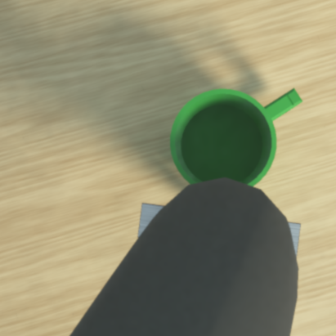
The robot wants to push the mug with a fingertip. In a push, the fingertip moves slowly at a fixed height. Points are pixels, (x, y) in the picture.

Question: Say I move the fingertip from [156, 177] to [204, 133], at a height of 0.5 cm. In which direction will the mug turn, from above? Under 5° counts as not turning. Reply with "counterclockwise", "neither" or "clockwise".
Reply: clockwise
